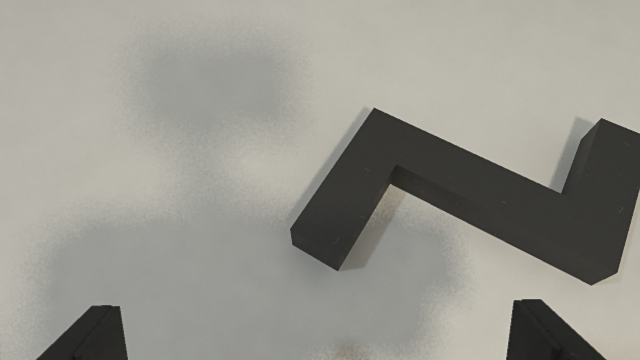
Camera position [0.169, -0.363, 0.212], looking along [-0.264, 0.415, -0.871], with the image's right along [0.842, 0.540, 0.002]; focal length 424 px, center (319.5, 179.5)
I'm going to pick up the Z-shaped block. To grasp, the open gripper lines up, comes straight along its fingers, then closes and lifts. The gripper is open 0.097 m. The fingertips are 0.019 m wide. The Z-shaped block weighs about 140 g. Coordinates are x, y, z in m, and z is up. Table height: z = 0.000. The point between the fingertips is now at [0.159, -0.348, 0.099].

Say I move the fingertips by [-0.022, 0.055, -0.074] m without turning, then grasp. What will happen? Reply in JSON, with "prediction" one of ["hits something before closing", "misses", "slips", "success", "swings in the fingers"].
{"prediction": "slips"}
